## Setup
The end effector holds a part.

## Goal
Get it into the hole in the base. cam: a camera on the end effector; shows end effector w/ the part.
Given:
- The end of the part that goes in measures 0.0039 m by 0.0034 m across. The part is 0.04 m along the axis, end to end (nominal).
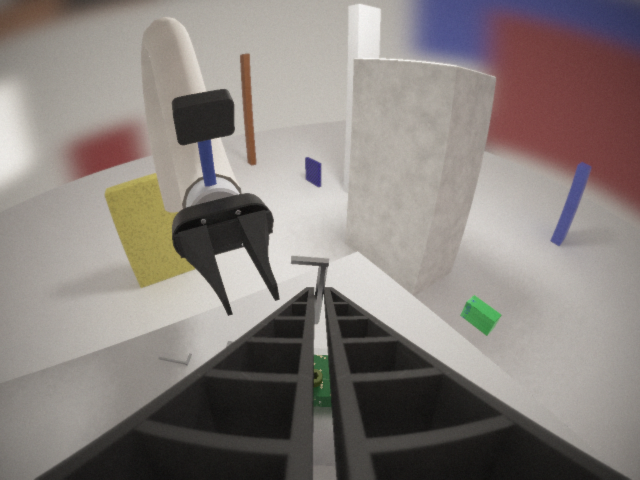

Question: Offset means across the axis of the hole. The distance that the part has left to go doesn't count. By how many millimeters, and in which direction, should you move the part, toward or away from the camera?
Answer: 8.9 mm toward the camera
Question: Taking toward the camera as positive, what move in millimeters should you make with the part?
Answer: 8.9 mm
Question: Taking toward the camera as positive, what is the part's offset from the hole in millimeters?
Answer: -8.9 mm
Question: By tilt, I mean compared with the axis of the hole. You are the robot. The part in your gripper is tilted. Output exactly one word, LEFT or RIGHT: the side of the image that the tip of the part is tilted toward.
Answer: LEFT
